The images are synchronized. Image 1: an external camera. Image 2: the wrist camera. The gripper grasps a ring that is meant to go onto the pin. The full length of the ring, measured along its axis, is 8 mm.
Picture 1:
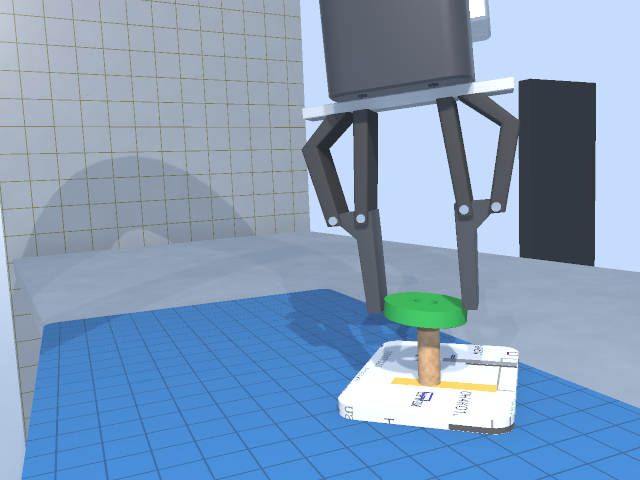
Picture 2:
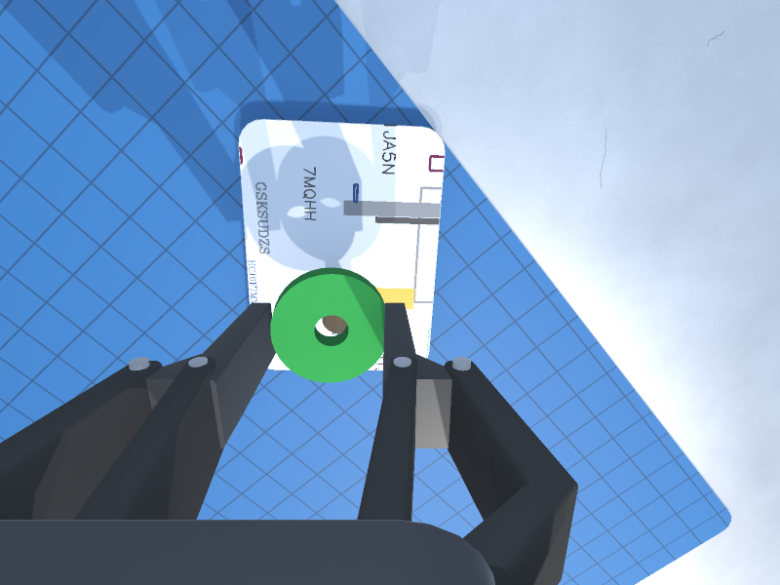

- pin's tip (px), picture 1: [428, 328]
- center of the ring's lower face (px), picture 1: [424, 317]
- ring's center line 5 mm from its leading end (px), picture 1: [425, 307]
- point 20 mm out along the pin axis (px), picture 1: [427, 291]
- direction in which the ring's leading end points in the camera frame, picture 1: [-0.04, 0.99, 0.14]
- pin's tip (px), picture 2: [336, 319]
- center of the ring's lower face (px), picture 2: [331, 321]
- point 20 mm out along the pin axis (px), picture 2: [334, 341]
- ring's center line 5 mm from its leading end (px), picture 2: [331, 327]
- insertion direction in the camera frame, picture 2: [-0.07, -0.33, 0.94]
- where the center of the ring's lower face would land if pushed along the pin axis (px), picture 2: [331, 315]
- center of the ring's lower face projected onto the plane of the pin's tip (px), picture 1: [425, 327]

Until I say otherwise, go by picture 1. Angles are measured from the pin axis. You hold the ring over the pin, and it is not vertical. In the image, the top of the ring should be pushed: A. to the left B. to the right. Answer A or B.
A

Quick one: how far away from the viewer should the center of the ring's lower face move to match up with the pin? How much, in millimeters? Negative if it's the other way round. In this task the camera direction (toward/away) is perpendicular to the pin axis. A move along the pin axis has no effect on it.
-1.9

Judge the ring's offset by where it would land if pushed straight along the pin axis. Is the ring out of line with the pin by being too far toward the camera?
No
